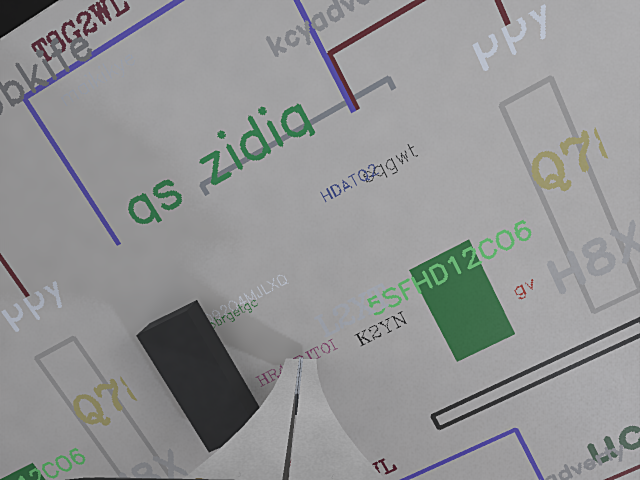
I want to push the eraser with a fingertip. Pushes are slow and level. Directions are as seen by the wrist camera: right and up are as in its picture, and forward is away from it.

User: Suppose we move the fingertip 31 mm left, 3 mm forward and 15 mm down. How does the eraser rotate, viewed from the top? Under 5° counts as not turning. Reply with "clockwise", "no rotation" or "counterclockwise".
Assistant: clockwise
